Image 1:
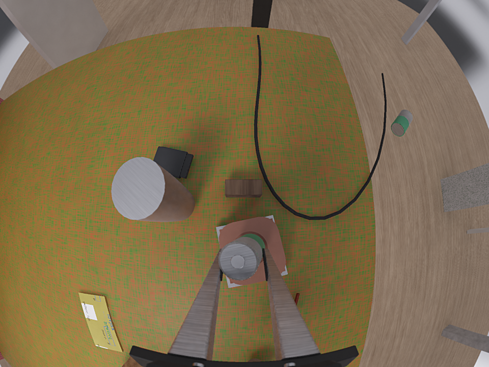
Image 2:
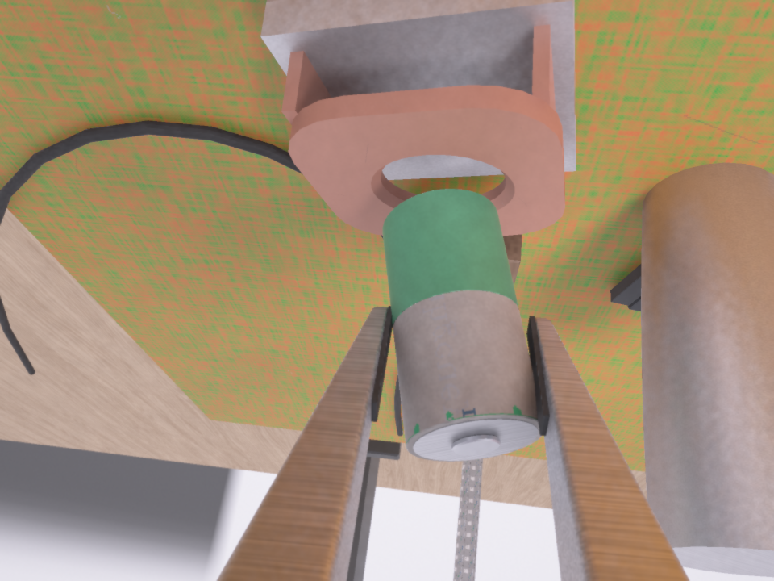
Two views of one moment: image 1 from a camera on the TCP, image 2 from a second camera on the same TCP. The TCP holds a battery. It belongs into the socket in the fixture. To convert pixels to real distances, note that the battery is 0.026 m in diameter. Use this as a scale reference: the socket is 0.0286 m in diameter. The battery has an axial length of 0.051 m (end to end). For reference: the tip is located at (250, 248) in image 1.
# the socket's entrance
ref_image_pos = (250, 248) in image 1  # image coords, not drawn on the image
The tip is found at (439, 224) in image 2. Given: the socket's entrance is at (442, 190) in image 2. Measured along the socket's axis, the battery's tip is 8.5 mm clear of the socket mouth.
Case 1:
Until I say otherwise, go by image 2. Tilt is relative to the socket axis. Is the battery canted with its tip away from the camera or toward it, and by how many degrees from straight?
Tip away from the camera, 13°
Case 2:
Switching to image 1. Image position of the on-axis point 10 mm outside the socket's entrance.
(250, 248)
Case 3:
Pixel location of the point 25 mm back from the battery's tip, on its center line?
(245, 253)
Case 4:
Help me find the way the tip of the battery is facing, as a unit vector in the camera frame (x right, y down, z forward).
[0.19, 0.16, 0.97]
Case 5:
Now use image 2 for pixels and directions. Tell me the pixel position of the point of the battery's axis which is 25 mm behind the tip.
(456, 323)
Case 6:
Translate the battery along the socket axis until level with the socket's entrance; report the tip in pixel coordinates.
(442, 190)
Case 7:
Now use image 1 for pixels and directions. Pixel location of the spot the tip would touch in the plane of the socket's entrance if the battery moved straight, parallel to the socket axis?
(250, 248)
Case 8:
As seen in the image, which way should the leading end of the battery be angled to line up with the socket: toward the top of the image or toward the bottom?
bottom
